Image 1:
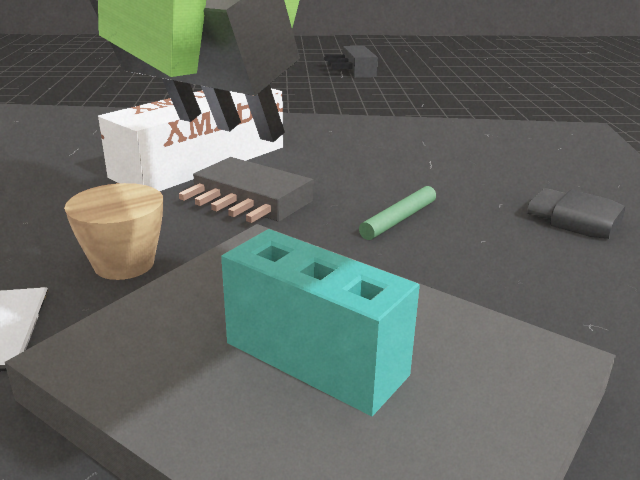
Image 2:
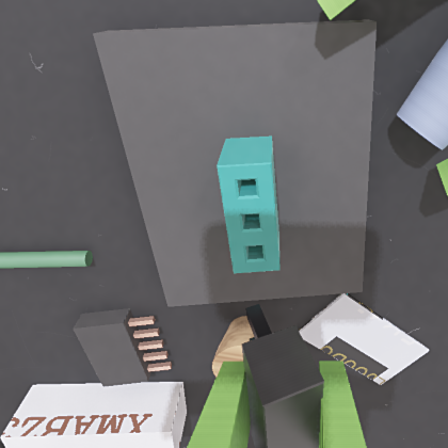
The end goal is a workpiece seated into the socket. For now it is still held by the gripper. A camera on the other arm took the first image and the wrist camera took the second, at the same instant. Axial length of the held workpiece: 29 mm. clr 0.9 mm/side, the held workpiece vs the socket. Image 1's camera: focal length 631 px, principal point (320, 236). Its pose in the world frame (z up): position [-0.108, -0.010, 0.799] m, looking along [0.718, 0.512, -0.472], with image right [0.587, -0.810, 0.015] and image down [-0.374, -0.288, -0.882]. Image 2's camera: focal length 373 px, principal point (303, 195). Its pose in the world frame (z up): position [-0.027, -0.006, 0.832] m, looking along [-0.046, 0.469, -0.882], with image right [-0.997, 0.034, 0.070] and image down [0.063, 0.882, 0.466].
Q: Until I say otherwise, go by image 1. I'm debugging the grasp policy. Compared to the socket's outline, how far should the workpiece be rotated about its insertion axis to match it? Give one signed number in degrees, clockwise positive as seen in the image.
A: -2.0°

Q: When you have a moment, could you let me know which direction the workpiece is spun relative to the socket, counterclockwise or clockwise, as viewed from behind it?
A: Clockwise

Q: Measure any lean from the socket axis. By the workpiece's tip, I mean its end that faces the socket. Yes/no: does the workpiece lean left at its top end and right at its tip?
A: yes

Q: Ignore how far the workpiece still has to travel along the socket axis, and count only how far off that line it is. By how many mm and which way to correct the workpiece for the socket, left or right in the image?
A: 17.5 mm right

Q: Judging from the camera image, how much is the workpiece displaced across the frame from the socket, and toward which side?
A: 17.5 mm toward the left

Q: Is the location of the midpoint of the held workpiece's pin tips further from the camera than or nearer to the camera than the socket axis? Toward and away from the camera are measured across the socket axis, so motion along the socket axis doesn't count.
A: Further

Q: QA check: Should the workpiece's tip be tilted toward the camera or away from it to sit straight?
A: The tip should be tilted 13.0° toward the camera.

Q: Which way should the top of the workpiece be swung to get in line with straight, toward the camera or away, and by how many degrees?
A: Away from the camera, 13.0°
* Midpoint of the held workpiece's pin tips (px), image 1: (229, 125)
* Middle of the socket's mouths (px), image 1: (317, 268)
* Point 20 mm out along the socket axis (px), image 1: (318, 179)
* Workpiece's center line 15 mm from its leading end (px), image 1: (204, 60)
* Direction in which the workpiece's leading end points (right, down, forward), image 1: [0.22, 0.72, 0.65]
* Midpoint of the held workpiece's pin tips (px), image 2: (255, 340)
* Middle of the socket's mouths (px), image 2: (251, 222)
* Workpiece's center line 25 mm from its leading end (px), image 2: (288, 425)
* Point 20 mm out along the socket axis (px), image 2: (247, 262)
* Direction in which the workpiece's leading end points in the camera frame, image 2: [-0.40, -0.47, 0.79]
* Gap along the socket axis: 26.3 mm
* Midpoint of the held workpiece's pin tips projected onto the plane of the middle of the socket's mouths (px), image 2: (258, 278)
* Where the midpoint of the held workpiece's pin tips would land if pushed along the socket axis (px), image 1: (235, 237)

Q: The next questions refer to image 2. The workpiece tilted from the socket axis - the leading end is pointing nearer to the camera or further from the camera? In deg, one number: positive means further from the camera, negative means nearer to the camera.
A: -0.2
